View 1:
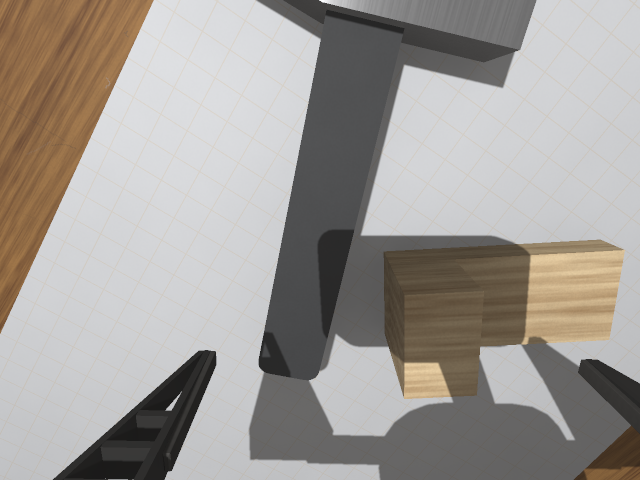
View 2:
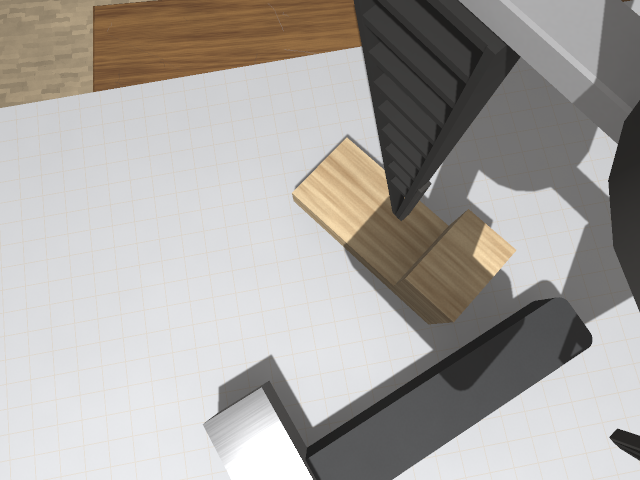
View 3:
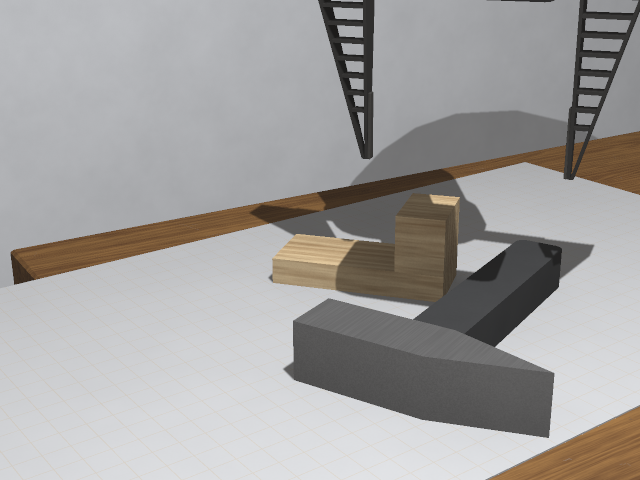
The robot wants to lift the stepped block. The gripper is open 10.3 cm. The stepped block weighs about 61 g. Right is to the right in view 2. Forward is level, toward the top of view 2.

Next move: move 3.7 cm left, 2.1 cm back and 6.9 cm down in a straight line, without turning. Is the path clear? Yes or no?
Yes
